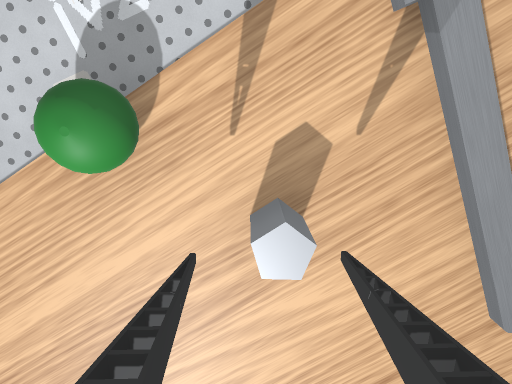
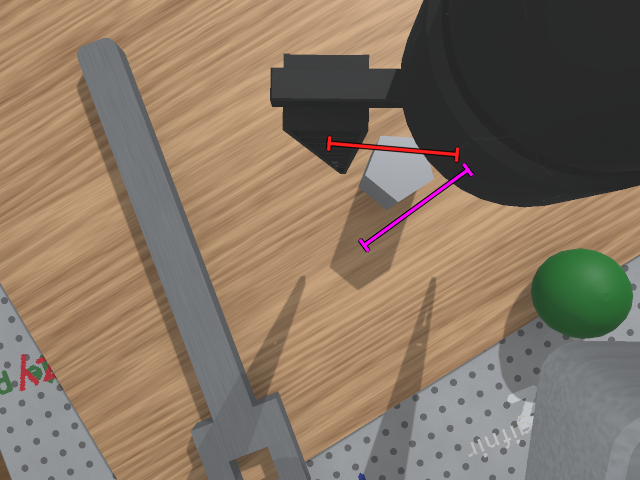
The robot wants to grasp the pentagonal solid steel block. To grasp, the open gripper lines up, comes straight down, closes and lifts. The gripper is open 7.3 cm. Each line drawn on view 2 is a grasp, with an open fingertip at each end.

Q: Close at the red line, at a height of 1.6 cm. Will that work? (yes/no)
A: yes
